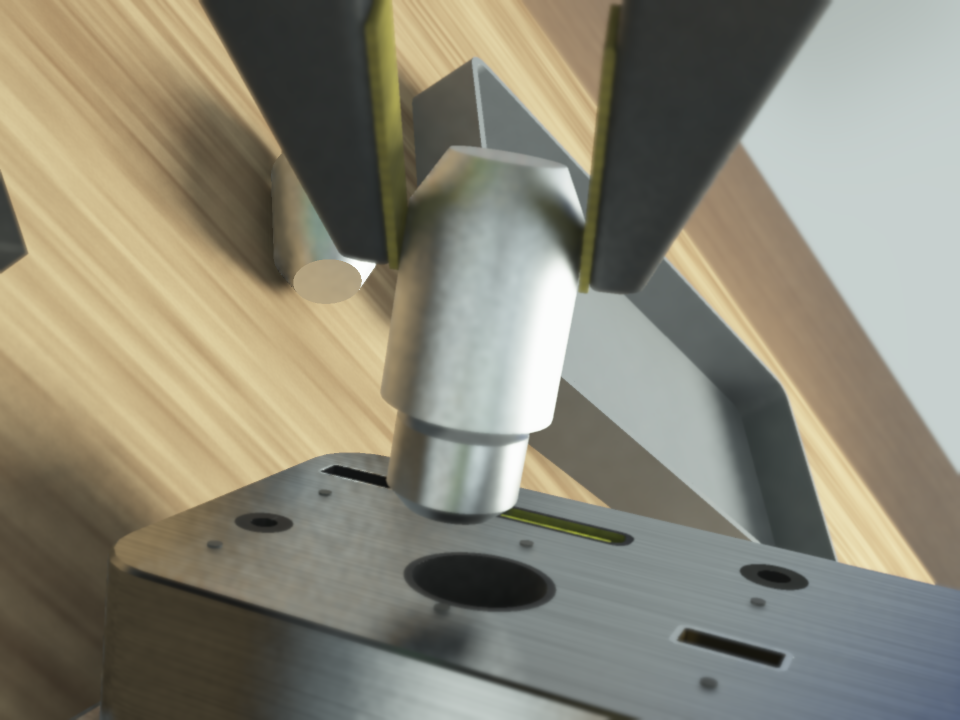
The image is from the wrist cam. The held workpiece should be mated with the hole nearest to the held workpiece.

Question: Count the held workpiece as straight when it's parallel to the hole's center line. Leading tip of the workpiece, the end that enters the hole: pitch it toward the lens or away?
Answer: Toward the lens
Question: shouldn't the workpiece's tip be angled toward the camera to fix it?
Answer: yes
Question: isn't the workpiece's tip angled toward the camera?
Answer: no
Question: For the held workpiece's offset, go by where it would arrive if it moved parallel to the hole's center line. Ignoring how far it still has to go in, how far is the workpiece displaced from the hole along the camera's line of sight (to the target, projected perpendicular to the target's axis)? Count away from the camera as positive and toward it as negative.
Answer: +2.9 mm
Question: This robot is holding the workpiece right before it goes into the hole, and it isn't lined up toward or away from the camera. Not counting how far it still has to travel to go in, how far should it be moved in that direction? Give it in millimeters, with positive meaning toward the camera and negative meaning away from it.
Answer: +2.9 mm
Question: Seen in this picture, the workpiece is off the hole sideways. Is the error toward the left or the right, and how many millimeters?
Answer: Toward the left, 5.1 mm
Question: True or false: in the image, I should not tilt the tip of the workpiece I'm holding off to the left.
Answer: True
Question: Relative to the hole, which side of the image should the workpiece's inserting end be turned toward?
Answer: Right
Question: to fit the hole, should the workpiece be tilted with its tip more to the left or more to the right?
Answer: right
